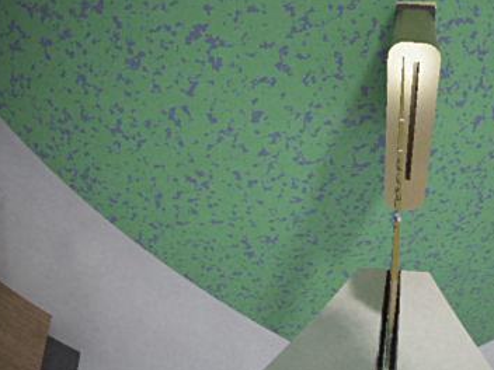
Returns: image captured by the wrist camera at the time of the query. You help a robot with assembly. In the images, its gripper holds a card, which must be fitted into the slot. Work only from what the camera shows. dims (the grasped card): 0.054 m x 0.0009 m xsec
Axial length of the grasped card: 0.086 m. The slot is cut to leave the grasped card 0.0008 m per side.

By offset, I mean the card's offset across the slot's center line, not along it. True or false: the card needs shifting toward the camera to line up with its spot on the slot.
False
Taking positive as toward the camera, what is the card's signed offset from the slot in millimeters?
+5.1 mm
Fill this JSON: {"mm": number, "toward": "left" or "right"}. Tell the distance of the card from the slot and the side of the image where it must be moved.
{"mm": 4.5, "toward": "right"}
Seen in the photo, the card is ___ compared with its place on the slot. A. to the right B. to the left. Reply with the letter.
B
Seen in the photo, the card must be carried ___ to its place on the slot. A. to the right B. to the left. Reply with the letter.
A
